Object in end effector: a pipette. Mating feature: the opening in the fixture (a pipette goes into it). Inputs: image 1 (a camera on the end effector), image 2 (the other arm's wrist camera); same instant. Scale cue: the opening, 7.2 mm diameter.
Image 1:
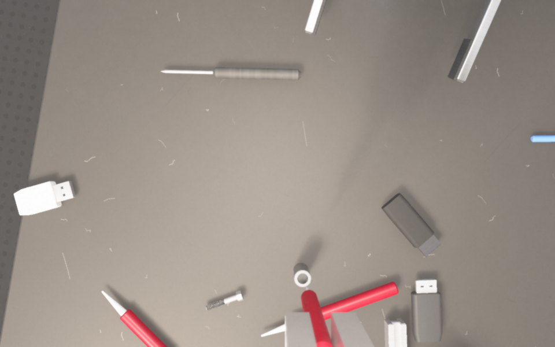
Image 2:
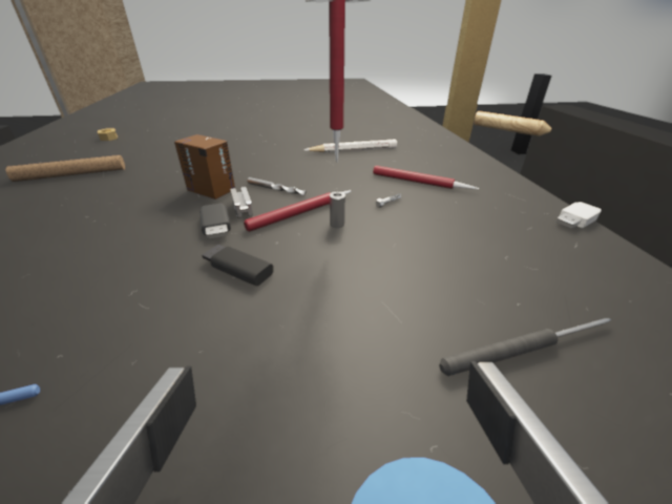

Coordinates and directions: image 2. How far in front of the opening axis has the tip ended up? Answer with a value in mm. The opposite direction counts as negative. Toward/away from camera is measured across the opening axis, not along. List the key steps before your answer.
Image 2: tip at [336, 162], opening at [337, 194]
Image 1: tip at [306, 287], opening at [302, 278]
Let g be the gap along the axis, d the offset away from image 2's camera, and s the offset to the right in image 2
s ≈ -0.8 mm
In image 2 it looks 22.0 mm out along the axis: 0.91 g + 0.42 d = 22.0
In image 1 it looks 5.5 mm out along the axis: 0.23 g + 0.83 d - 0.51 s = 5.5
Solving: g = 24.5 mm, d = -0.6 mm
Final answer: 0.6
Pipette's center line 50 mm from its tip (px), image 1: [312, 313]
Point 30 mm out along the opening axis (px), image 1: [305, 290]
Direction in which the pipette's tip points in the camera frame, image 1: [0.00, 0.00, 1.00]
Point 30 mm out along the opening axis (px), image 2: [337, 154]
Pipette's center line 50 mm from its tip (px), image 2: [336, 80]
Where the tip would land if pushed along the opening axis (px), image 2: [336, 195]
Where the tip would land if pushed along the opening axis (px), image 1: [304, 278]
